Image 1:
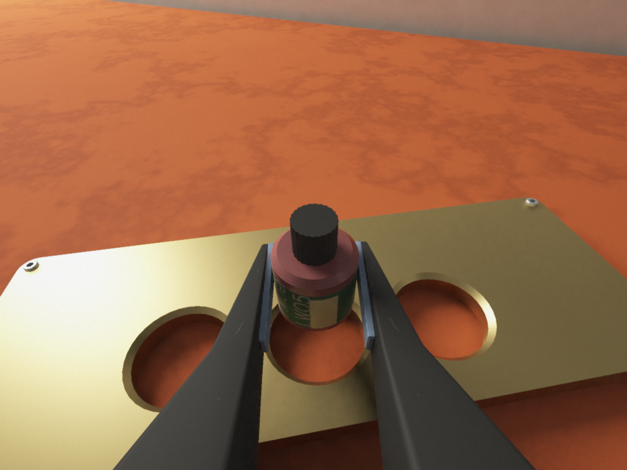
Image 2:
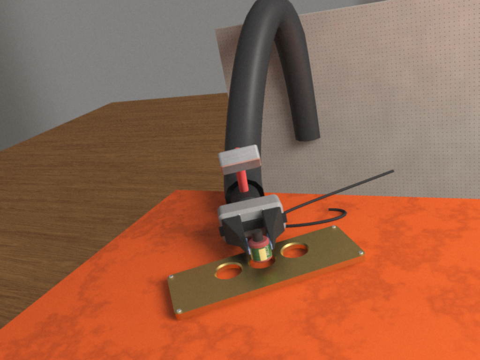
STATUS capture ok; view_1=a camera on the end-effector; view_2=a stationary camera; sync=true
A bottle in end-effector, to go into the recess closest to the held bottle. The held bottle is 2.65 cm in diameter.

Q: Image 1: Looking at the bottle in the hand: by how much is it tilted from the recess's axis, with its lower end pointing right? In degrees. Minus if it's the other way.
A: 0.0
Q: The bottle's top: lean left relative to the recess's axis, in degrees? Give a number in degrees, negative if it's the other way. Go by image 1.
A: 0.0
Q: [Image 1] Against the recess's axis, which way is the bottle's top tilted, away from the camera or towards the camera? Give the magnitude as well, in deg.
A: Towards, 3.6 deg
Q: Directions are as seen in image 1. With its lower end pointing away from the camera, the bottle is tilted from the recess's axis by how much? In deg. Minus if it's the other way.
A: +3.6
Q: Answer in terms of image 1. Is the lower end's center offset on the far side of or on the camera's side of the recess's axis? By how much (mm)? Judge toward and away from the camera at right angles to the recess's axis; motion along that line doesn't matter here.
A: Far side, 8.1 mm
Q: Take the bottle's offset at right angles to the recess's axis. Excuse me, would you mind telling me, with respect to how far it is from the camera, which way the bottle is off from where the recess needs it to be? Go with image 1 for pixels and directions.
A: Too far from the camera
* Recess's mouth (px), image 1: (317, 331)
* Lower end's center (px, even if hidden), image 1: (315, 299)
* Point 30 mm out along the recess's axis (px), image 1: (315, 274)
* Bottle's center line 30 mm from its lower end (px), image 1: (314, 242)
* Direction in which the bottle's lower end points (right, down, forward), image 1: [0.02, 0.69, 0.72]
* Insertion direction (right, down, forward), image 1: [0.02, 0.74, 0.67]
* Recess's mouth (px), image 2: (262, 260)
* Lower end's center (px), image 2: (262, 258)
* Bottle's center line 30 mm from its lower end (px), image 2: (257, 237)
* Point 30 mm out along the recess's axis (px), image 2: (258, 240)
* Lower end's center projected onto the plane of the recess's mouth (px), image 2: (263, 263)
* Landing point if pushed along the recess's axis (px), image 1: (316, 311)
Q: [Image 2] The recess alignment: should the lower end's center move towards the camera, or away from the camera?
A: Away
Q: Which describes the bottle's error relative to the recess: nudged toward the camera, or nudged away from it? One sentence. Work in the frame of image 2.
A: It's nudged toward the camera.
